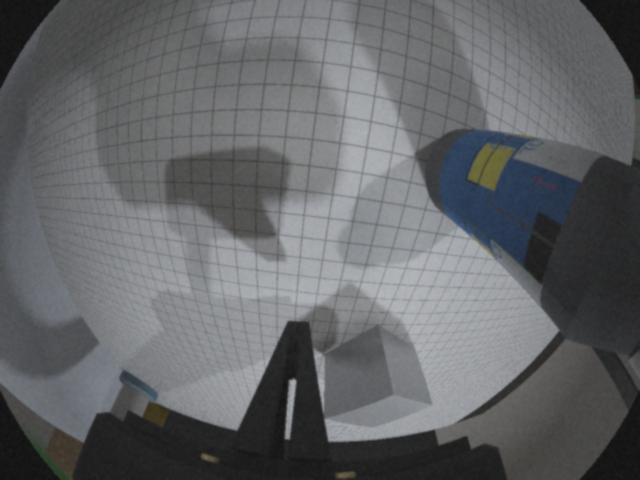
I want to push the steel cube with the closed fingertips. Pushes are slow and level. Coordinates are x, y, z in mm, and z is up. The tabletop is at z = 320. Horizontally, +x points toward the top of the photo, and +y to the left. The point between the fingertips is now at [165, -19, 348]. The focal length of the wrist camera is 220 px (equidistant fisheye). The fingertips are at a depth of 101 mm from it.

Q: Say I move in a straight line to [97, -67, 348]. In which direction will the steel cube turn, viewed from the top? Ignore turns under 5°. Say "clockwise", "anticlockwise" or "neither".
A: neither
